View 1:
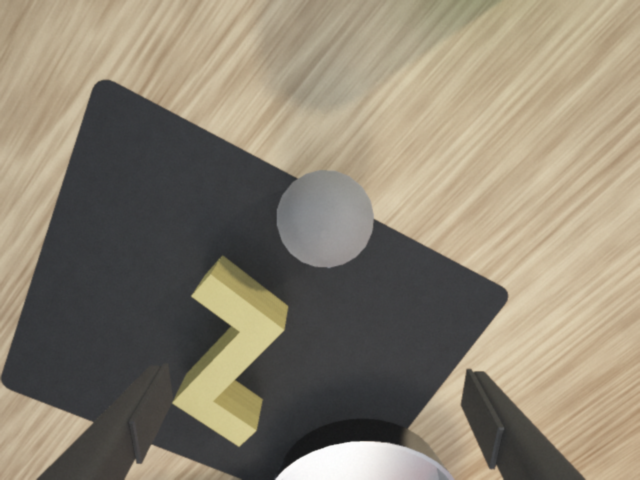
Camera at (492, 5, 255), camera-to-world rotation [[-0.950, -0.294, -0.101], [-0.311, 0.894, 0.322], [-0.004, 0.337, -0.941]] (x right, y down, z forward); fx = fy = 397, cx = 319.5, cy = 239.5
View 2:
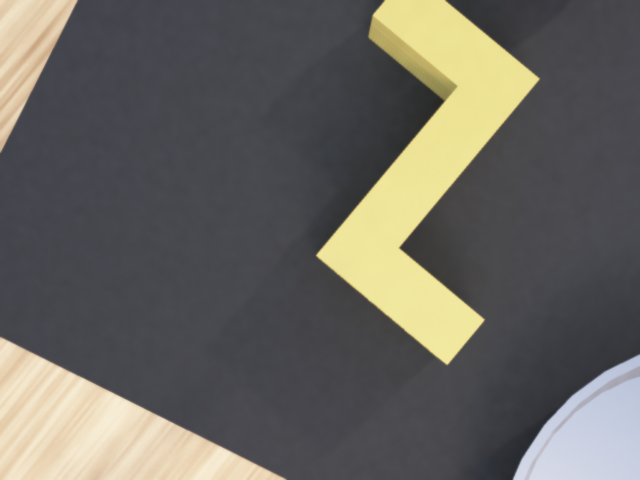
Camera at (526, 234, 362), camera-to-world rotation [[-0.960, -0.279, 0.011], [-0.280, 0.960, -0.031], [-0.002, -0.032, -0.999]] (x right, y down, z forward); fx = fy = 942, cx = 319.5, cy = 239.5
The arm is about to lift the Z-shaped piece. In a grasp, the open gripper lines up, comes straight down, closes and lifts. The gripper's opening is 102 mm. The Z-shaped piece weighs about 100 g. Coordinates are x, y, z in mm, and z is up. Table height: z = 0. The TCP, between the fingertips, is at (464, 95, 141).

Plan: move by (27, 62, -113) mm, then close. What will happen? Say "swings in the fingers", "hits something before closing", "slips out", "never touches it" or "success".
success

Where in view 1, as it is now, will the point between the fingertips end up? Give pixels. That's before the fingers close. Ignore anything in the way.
(251, 330)

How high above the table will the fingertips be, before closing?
28 mm

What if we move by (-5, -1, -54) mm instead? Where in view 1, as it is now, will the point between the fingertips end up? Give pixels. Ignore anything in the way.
(328, 307)

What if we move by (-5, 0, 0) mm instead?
(331, 388)

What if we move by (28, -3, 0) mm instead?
(242, 356)

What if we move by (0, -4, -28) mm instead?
(320, 330)
